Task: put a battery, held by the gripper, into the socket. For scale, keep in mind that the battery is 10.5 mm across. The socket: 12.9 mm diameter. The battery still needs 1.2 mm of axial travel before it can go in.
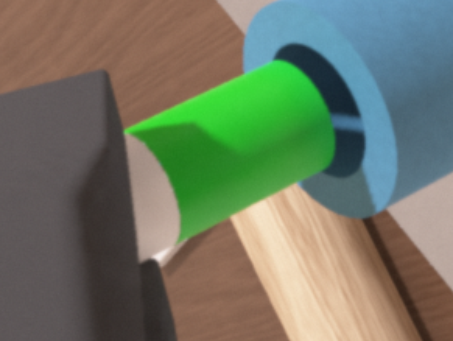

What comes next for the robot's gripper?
It's lined up and straight, so guide it straight in.
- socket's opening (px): (316, 110)
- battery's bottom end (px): (299, 114)
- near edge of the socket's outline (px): (352, 93)
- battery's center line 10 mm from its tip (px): (209, 158)
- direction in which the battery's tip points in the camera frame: [0.83, -0.35, 0.44]
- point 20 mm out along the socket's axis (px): (132, 201)
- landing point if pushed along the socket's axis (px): (309, 109)
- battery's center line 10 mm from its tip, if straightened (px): (209, 158)
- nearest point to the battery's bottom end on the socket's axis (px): (305, 116)
